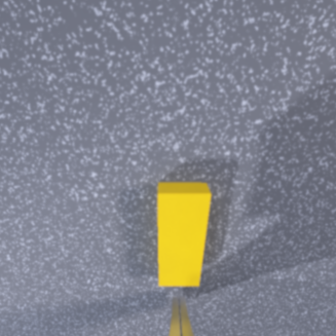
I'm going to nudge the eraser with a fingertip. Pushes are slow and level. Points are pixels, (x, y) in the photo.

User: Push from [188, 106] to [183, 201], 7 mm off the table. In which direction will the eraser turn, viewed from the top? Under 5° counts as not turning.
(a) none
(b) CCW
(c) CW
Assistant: a
